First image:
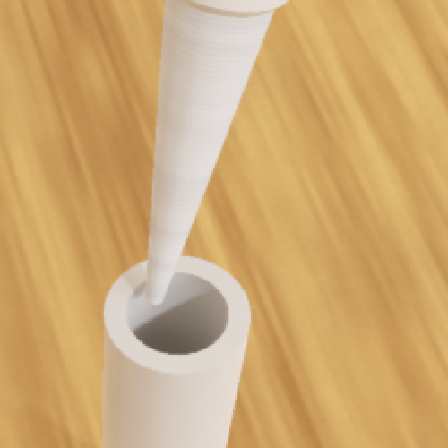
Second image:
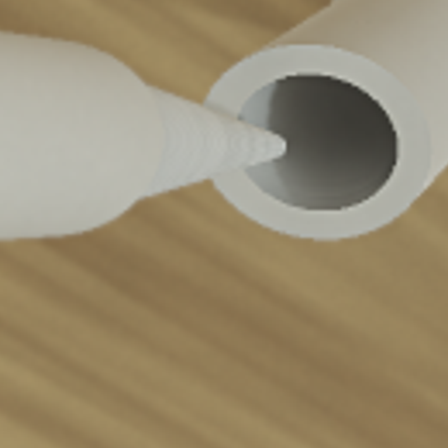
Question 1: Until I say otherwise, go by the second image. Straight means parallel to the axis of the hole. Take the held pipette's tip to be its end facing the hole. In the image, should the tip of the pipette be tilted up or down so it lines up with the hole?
up
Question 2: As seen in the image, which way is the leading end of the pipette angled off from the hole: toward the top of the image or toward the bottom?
bottom
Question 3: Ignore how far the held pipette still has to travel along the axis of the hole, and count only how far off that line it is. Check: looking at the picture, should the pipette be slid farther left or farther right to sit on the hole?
Farther right
